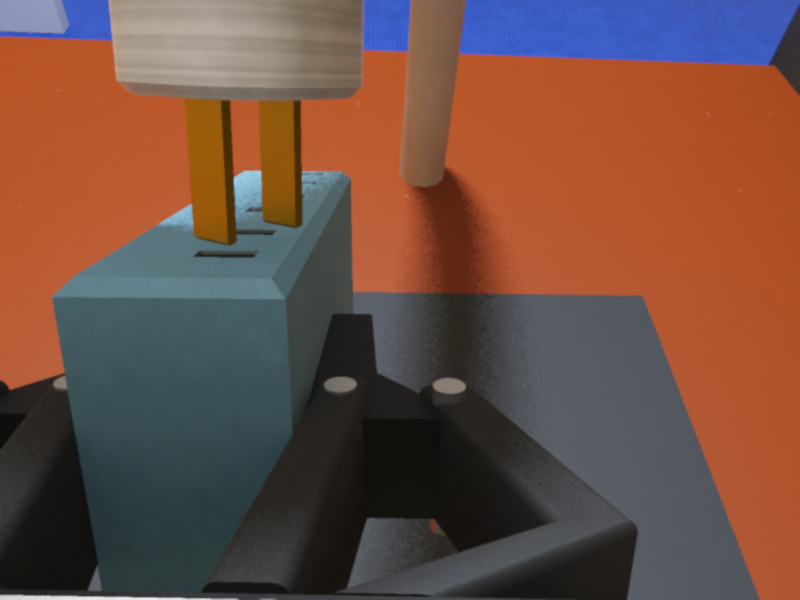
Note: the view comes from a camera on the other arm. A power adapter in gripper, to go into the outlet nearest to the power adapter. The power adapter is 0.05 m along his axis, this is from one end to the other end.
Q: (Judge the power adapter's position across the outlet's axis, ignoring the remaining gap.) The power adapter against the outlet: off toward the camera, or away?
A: toward the camera
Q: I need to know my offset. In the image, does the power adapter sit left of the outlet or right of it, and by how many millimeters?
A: Right of it, 2 mm
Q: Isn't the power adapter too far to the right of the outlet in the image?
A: Yes
